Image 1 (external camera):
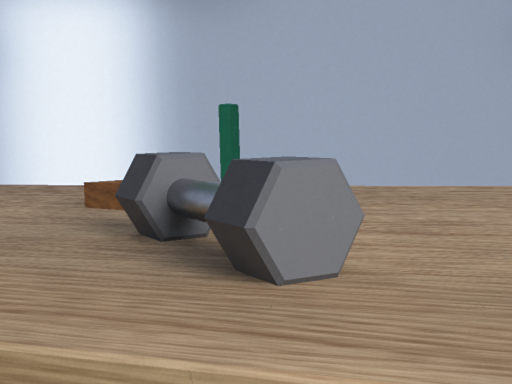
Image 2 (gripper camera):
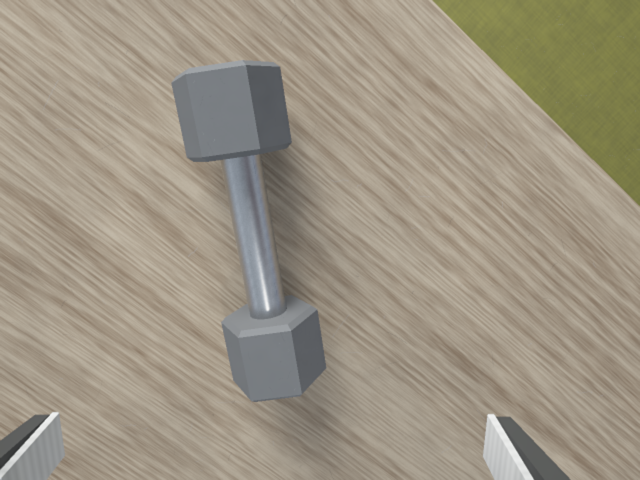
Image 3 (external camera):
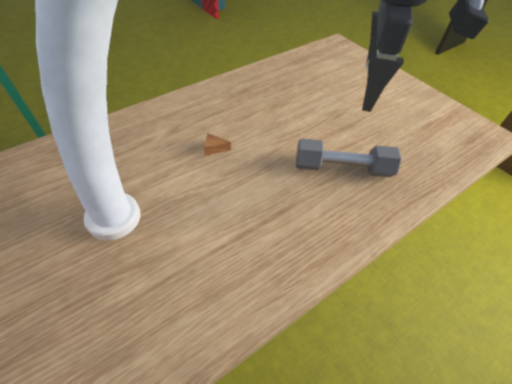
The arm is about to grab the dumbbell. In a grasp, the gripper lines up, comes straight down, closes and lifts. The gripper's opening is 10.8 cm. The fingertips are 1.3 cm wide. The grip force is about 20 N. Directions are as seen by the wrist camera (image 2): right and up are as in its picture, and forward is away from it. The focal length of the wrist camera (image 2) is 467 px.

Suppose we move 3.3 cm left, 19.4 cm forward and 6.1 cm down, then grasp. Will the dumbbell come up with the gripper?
No.
